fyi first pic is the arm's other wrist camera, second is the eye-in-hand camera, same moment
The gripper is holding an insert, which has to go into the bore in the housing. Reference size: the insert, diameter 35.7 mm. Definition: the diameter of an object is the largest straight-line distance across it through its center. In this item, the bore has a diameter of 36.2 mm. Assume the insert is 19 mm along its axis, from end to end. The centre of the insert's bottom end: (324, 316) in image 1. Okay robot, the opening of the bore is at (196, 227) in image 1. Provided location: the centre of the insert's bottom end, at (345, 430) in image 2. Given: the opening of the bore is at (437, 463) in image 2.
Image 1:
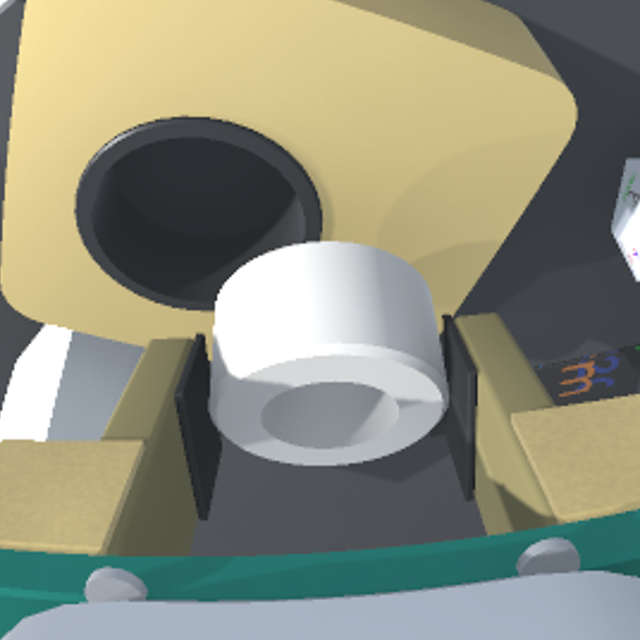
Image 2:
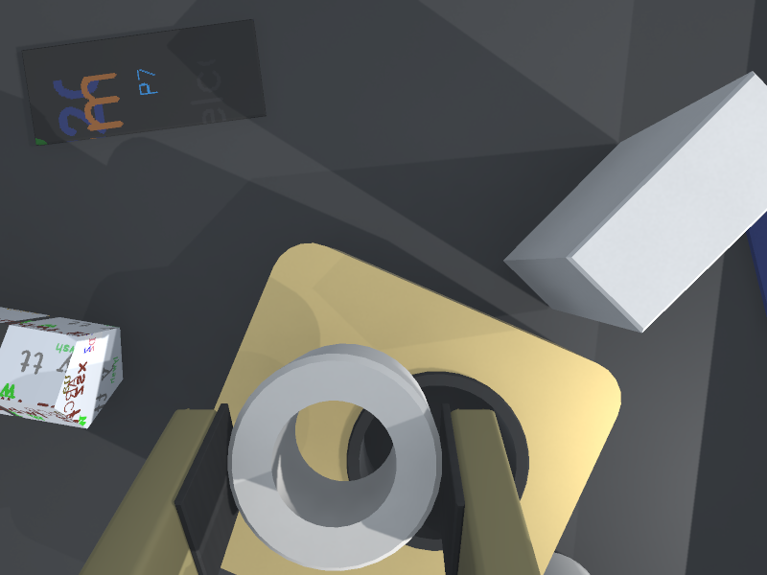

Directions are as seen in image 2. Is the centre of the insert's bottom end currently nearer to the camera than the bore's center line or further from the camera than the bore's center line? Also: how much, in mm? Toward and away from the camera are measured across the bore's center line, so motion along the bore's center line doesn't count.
nearer, 11.7 mm
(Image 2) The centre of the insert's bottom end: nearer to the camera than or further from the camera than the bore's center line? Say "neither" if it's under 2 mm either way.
nearer
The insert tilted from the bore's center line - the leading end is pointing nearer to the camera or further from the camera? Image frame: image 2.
further
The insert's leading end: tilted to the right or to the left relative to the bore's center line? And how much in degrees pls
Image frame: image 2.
0°
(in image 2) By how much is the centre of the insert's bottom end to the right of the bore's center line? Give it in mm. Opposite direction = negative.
-20.0
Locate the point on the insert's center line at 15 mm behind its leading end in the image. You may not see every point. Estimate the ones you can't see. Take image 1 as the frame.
(328, 394)
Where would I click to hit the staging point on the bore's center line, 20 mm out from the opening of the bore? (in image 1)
(184, 317)
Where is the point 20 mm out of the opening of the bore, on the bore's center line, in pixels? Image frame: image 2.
(448, 509)
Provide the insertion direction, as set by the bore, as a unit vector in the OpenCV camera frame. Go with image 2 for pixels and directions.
[0.02, -0.05, 1.00]
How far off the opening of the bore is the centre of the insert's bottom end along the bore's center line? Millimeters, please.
11.2 mm
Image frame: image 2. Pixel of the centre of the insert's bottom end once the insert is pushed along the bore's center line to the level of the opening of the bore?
(350, 413)
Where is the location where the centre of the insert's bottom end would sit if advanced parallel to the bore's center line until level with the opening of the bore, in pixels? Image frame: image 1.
(321, 268)
